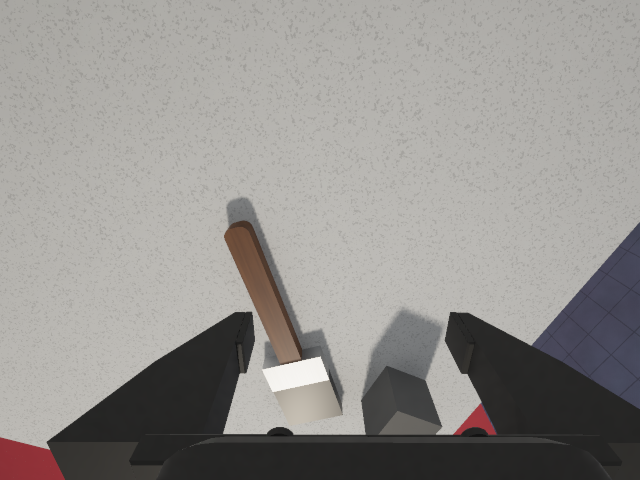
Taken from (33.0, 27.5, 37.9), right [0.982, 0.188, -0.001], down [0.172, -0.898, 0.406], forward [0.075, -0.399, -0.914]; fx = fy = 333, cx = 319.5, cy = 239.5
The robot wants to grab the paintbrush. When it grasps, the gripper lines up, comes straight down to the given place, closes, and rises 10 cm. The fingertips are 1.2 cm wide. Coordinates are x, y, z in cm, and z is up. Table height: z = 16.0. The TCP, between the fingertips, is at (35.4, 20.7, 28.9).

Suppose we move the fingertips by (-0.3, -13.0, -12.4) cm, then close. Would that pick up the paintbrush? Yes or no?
Yes

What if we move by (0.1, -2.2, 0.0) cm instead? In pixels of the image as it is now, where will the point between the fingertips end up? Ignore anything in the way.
(340, 375)

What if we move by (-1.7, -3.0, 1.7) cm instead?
(282, 425)

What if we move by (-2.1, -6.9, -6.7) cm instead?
(281, 339)

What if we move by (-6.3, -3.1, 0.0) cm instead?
(158, 368)
